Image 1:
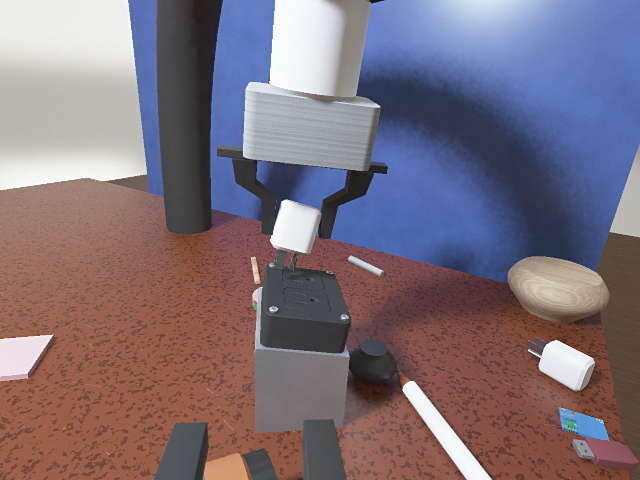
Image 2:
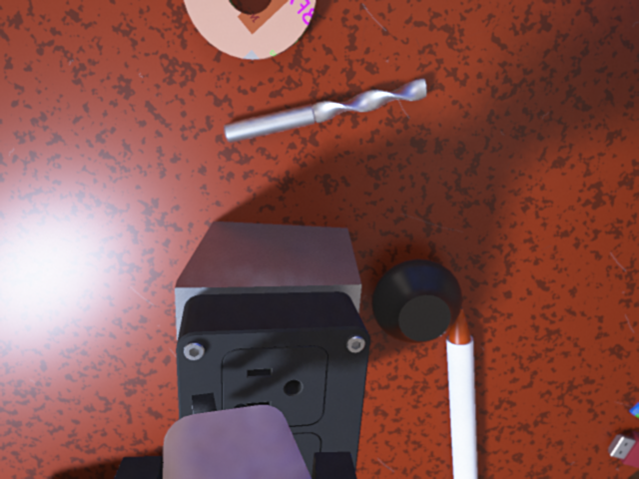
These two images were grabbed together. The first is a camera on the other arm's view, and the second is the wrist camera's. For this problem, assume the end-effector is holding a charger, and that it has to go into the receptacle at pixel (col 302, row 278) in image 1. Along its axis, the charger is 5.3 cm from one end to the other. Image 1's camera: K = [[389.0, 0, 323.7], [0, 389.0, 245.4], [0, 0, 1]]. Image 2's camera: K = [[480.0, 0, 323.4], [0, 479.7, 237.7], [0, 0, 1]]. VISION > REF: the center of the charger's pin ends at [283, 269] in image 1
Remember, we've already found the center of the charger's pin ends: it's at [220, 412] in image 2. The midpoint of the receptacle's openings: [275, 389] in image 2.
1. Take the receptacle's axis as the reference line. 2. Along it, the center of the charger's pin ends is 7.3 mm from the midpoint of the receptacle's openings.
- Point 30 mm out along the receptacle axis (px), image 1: [309, 245]
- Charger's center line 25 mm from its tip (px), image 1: [292, 239]
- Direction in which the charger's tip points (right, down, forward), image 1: [-0.29, 0.94, 0.15]
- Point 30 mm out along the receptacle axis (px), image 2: [284, 460]
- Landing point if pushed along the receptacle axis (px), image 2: [220, 397]
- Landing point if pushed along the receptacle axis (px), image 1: [282, 277]

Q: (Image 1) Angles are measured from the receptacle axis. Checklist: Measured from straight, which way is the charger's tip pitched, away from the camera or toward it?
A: The tip is pitched 10.6° toward the camera.

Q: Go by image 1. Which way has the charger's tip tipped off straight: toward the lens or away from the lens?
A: Toward the lens, by 10.6°.

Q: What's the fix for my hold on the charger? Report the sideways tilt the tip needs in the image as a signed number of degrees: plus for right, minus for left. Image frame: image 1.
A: 5.6°

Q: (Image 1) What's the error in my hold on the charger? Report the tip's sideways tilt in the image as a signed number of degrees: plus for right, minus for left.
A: -5.6°

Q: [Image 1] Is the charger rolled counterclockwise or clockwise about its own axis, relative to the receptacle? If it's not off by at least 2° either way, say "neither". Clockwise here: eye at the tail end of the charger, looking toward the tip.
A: neither

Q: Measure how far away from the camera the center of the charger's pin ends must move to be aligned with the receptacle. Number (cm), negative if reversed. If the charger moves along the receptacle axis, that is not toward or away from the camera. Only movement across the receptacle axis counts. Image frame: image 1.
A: 0.43

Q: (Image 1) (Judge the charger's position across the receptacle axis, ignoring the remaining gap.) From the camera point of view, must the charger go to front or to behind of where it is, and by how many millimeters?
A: To behind, 4.3 mm

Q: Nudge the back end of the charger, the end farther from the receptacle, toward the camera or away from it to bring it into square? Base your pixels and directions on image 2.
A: Away from it
